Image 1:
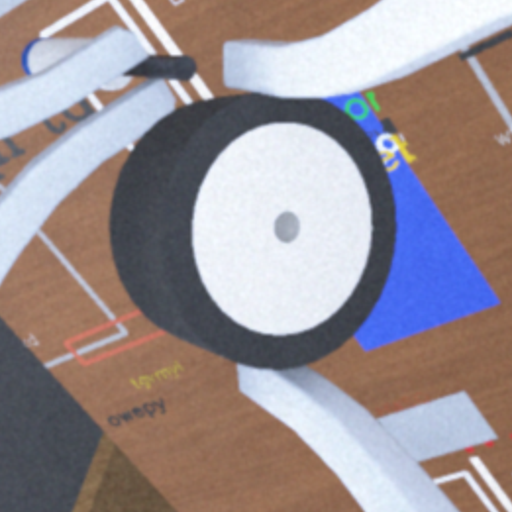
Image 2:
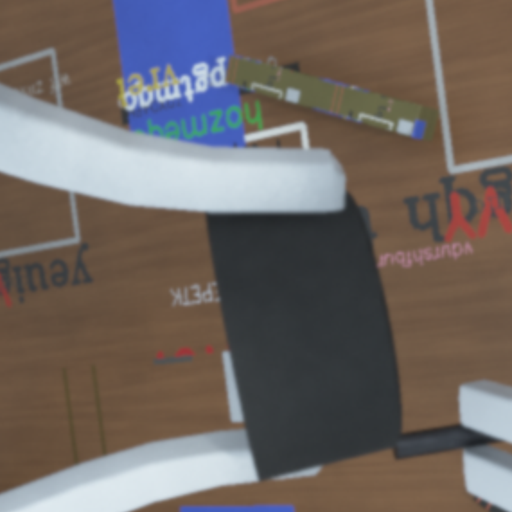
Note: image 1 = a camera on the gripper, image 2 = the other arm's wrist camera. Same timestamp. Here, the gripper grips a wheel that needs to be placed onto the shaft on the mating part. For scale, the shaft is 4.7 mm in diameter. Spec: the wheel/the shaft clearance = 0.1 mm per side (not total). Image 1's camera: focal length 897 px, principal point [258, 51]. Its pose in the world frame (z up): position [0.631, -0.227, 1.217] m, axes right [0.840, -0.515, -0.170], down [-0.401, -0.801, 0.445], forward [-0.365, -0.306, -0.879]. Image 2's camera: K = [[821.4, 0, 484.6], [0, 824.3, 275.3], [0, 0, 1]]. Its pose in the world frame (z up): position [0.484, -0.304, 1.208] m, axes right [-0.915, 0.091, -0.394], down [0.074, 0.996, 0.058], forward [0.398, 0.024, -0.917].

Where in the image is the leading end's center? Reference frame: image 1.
[223, 218]
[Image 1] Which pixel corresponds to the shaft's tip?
[185, 68]
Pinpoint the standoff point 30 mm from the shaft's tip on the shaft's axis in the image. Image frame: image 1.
[271, 73]
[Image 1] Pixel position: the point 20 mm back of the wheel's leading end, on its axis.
[280, 226]
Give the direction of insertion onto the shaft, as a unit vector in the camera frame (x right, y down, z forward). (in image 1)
[-0.50, -0.01, 0.87]
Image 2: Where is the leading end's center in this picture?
[370, 317]
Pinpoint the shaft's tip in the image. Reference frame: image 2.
[394, 447]
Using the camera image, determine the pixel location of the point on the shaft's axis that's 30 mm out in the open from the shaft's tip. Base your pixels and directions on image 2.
[220, 476]
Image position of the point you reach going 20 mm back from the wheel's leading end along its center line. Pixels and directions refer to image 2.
[245, 342]
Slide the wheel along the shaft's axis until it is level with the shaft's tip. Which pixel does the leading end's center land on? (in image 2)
[396, 314]
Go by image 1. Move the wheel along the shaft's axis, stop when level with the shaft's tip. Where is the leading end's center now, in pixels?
[211, 214]
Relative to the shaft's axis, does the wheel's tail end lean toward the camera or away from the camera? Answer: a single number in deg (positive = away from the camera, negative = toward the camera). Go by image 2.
4
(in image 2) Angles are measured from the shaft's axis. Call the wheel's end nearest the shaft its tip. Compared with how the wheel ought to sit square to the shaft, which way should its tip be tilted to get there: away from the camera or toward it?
Away from the camera
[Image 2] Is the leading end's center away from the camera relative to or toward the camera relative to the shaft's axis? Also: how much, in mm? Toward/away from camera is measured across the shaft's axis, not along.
Toward, 15.0 mm
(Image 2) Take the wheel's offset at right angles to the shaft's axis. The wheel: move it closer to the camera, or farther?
Farther
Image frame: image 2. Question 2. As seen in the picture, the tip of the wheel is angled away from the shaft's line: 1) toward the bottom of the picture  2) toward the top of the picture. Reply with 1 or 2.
2
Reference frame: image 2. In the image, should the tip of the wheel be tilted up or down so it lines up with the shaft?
down
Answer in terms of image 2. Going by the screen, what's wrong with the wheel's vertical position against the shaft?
It's high
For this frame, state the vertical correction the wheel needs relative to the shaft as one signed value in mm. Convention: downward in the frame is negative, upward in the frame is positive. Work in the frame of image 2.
-22.5 mm
